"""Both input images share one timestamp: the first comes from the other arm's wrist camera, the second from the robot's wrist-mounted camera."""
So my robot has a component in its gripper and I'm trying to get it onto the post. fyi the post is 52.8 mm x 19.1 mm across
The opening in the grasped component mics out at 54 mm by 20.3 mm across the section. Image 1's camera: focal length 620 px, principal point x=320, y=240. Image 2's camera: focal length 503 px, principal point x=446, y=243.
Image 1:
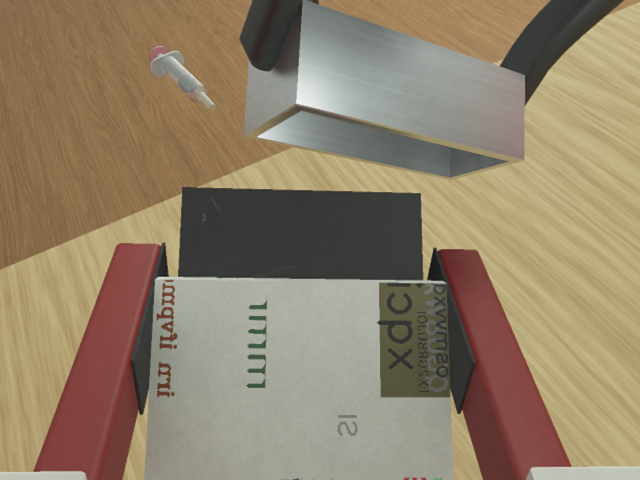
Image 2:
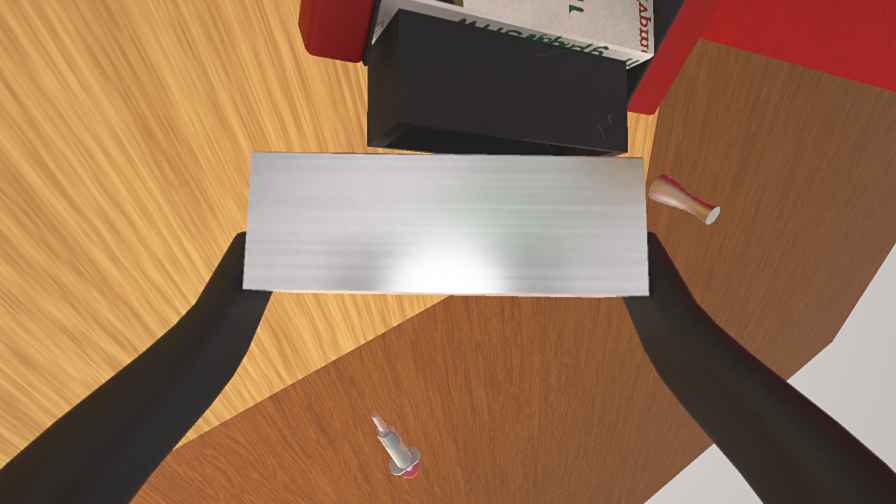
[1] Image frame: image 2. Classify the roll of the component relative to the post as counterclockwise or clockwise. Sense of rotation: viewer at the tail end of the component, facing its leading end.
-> counterclockwise
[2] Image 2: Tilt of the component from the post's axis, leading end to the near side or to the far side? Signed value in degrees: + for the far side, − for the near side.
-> 4
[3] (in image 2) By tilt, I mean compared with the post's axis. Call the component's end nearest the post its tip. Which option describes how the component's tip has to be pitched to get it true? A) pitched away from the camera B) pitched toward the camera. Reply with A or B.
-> B
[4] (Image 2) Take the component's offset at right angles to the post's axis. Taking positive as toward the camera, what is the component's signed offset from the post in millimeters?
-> +19.8 mm
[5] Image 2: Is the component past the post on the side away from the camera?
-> No
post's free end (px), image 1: x=301, y=200
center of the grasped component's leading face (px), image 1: x=387, y=149
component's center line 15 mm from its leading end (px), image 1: x=389, y=85
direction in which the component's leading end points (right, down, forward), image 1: [-0.05, 0.99, -0.14]
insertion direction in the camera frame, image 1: [0.00, 0.98, -0.19]
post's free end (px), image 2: x=500, y=149
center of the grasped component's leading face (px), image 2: x=447, y=174
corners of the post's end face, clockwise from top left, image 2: x=366, y=146, x=398, y=122, x=628, y=152, x=570, y=168
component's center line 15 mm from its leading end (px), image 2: x=446, y=261
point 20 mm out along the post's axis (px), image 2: x=501, y=243
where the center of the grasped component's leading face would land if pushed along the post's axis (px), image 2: x=447, y=123
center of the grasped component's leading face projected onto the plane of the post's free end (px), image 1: x=388, y=188
